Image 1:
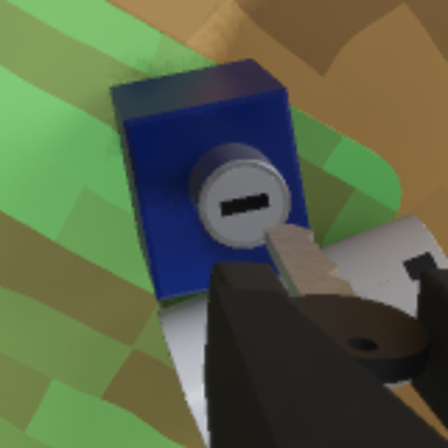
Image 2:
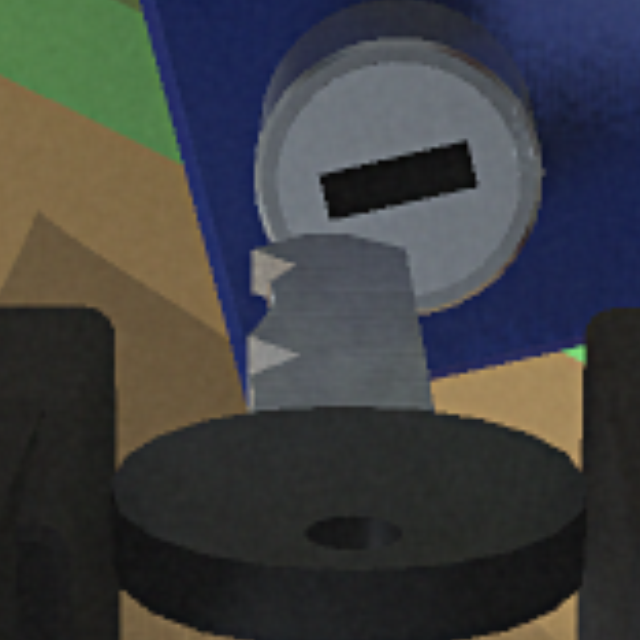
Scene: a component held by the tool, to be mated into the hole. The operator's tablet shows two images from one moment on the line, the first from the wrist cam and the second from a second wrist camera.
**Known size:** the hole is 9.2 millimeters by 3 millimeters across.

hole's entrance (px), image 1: [244, 204]
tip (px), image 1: [286, 231]
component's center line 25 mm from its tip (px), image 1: [319, 287]
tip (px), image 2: [325, 255]
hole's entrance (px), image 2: [398, 180]
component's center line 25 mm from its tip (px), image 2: [338, 397]
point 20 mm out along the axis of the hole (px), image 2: [401, 275]
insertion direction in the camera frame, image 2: [0.03, -0.28, 0.96]
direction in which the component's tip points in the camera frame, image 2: [-0.01, -0.27, 0.96]
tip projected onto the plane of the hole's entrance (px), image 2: [329, 184]
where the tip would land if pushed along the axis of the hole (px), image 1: [266, 203]

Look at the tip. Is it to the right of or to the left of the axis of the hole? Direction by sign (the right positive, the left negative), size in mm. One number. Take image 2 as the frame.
-4.2

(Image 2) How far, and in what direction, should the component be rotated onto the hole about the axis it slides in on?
14 degrees counterclockwise

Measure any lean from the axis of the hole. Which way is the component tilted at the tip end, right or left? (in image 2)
Left

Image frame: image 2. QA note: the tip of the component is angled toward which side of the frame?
Left
